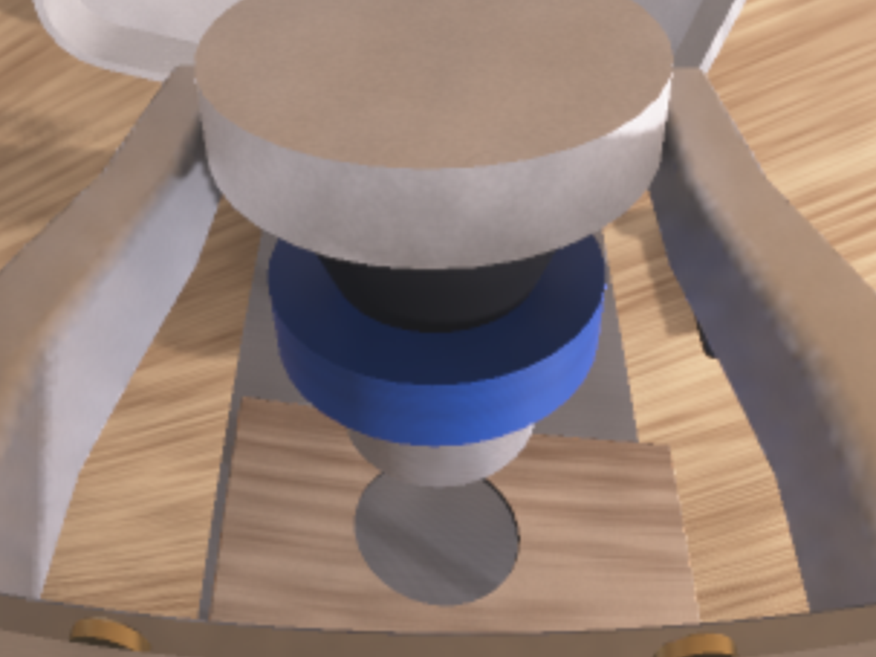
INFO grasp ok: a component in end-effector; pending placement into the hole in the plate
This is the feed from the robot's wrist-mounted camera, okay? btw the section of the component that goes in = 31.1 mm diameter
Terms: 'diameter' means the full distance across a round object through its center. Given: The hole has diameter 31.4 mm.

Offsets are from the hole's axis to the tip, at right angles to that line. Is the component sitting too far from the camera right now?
Yes
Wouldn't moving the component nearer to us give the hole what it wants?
Yes
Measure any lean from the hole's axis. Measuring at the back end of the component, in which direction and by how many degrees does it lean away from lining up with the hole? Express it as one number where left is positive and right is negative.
+14.5°
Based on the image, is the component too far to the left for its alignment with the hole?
Yes
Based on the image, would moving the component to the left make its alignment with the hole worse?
Yes
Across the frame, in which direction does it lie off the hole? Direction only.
left
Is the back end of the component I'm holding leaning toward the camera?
No.
